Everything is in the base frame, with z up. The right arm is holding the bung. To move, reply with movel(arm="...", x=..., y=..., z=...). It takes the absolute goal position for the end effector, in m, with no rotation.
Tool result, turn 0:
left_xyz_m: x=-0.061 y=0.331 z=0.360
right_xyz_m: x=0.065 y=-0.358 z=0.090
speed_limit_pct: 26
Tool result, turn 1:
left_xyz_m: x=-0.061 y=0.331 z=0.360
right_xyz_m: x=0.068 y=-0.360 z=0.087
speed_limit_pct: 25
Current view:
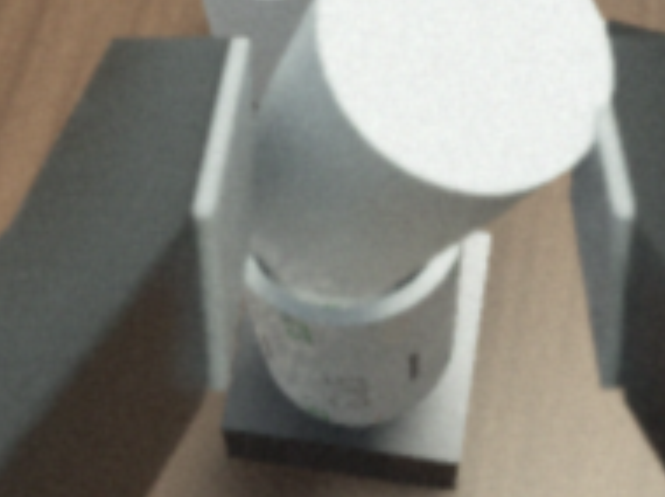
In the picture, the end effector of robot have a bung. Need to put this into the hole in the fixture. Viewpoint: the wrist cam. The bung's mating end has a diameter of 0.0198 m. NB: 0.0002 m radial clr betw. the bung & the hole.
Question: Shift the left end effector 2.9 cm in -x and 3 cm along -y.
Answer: movel(arm="left", x=-0.090, y=0.301, z=0.360)
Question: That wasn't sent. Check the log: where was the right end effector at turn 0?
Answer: x=0.065 y=-0.358 z=0.090
